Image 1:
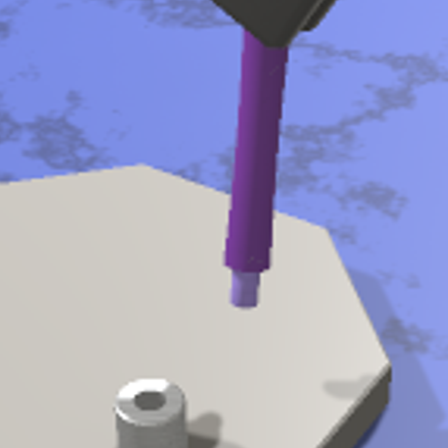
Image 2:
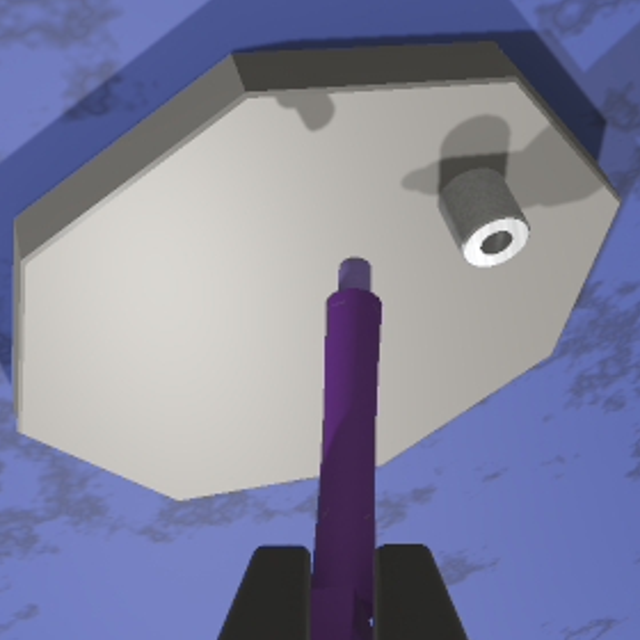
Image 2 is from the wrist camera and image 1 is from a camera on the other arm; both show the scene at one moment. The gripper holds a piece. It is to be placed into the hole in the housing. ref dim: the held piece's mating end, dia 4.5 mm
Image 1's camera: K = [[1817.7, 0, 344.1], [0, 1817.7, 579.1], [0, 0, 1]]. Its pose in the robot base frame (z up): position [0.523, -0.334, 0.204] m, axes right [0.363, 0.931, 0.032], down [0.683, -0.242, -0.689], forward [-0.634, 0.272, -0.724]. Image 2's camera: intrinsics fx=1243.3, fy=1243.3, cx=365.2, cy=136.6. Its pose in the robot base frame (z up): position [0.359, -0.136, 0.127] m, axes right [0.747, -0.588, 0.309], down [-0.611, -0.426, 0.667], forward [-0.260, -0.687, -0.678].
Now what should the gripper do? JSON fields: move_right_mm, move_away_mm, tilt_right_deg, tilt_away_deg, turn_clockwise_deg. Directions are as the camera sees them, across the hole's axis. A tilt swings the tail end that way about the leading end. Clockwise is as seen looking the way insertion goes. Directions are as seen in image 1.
{"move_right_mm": -15.1, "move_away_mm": -18.6, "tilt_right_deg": -6, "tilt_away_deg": -19, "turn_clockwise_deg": 0}

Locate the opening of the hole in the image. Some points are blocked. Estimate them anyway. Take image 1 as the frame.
[150, 400]

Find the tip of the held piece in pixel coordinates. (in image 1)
[243, 303]

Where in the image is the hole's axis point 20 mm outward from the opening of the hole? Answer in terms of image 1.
[143, 295]

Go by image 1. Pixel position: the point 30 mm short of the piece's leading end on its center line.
[259, 116]

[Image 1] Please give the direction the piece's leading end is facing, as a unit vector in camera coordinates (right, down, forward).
[-0.11, 0.88, 0.46]

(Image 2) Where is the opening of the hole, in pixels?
[496, 242]

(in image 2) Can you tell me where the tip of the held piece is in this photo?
[355, 266]

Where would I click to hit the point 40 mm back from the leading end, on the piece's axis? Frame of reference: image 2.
[344, 544]

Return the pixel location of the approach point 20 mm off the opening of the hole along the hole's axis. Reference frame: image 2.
[552, 349]

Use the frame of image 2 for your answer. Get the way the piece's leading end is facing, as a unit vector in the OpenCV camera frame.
[0.02, -0.72, 0.70]

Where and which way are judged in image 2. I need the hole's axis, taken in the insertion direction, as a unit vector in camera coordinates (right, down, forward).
[-0.31, -0.67, 0.68]

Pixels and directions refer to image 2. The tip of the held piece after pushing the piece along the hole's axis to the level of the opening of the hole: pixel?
[347, 247]

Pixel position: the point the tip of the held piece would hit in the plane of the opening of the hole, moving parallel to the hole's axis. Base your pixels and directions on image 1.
[243, 322]
